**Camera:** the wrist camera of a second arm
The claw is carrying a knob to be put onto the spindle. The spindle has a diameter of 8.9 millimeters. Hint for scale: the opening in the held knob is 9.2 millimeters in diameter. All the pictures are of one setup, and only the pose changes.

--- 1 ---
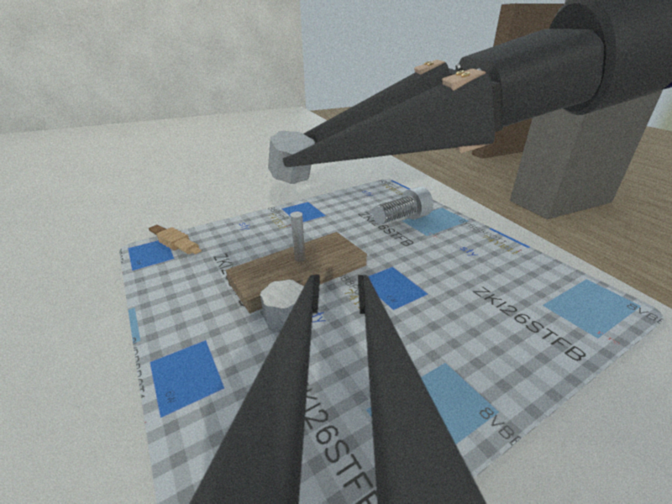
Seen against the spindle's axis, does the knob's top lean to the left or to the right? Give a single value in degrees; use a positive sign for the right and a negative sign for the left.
10
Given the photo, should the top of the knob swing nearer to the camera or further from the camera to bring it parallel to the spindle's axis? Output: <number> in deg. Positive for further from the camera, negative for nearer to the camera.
16
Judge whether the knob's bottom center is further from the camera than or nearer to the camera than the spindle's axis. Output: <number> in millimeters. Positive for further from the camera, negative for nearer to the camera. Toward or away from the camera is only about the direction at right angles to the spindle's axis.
1.1
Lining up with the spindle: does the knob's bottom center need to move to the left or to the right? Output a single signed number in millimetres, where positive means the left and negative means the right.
-2.2
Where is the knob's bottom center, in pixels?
(289, 171)
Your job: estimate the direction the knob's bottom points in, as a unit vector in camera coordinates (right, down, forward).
[-0.20, 0.67, 0.72]

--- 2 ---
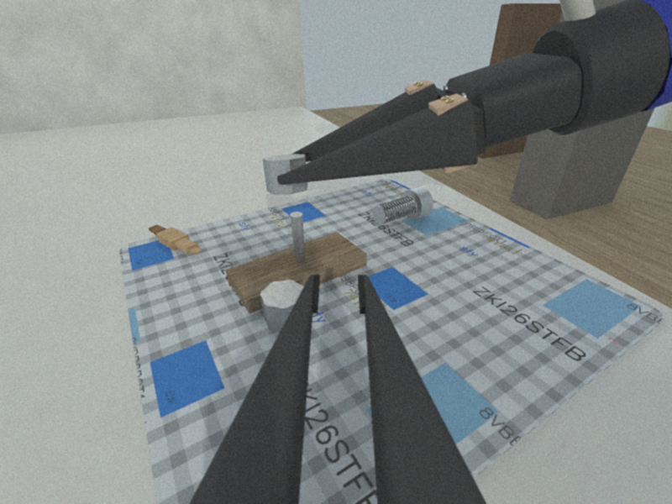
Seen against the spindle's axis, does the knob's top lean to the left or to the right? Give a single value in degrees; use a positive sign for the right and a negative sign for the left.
-1
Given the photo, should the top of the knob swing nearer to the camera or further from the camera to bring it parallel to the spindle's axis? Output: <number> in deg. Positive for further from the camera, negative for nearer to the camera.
-10
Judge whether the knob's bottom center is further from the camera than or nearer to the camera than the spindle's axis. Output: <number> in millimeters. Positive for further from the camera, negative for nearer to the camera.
-2.0
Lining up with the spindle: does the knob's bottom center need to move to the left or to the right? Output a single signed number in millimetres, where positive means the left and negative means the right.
-4.4
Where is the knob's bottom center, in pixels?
(287, 189)
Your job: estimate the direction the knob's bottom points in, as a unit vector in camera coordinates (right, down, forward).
[0.06, 0.92, 0.39]

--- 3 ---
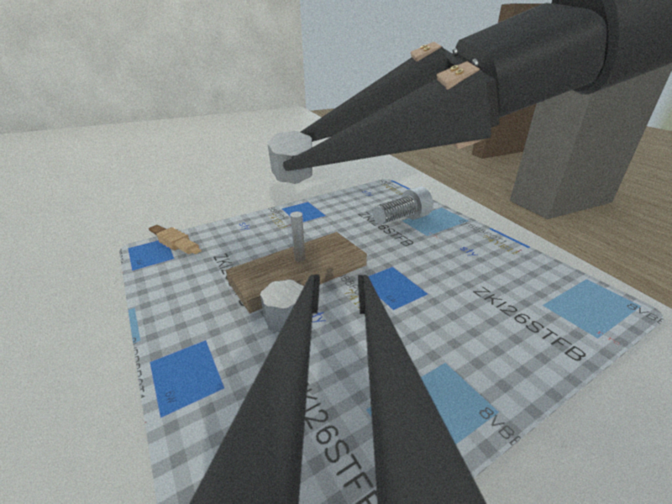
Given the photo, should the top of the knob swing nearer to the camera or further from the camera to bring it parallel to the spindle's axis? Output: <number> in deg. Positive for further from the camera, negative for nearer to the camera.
17
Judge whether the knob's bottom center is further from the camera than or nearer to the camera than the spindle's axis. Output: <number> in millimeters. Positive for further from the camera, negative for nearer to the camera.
3.8
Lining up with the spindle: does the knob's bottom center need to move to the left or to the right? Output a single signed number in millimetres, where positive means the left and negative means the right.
0.2
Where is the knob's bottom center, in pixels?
(292, 170)
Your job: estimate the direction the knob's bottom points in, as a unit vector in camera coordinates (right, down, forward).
[-0.01, 0.65, 0.76]

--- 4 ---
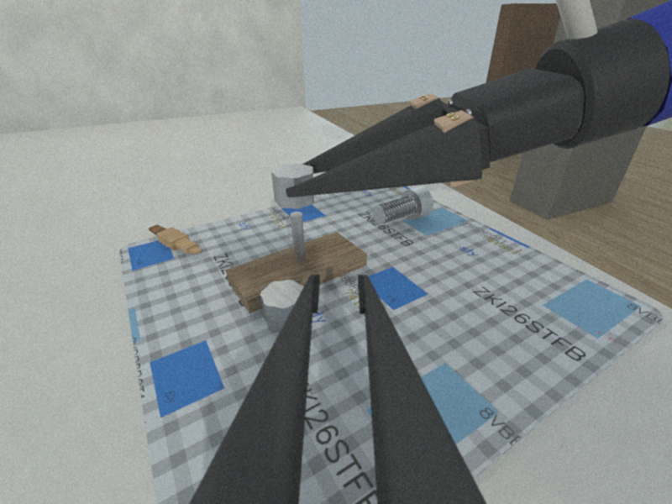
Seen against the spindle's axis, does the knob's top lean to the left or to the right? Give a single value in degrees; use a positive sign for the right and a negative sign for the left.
0
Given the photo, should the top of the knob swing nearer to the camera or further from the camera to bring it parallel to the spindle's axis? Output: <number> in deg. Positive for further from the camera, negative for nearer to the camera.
0
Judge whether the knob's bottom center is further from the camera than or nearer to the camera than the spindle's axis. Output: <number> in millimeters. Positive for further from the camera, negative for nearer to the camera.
0.0
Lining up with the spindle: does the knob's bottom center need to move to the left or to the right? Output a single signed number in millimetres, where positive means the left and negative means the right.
0.0
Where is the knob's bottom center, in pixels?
(295, 200)
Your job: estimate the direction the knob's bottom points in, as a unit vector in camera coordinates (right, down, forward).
[0.01, 0.84, 0.54]

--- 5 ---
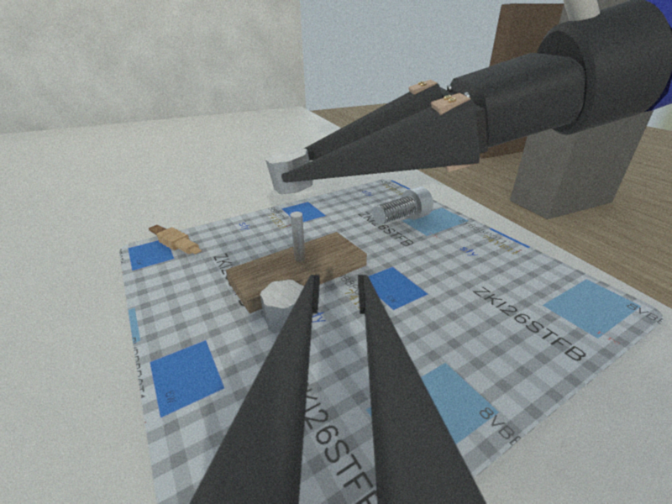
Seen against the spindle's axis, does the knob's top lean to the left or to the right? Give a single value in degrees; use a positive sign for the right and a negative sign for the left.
-9
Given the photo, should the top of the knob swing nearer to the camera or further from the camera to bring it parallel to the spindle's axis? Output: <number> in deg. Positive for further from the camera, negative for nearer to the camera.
-2
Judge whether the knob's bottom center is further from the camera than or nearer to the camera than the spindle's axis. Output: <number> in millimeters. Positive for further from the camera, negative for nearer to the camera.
3.4
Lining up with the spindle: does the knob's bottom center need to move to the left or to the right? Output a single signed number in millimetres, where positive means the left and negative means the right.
0.4
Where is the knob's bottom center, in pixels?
(294, 185)
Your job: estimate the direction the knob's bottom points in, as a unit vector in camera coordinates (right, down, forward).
[0.18, 0.83, 0.53]

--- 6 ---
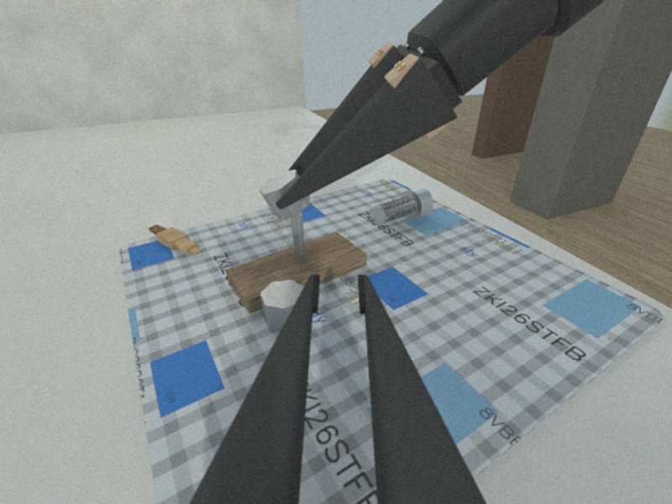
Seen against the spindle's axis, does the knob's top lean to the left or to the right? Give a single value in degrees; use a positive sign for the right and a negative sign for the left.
-23
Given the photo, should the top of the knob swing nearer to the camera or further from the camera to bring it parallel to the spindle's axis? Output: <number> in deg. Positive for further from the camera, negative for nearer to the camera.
1
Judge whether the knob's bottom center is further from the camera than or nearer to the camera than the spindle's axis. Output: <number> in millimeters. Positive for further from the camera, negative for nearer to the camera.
-1.8
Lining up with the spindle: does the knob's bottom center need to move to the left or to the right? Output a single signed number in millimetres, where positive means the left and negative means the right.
-1.9
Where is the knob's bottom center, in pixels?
(293, 207)
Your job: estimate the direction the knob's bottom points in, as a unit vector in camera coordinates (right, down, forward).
[0.41, 0.73, 0.55]
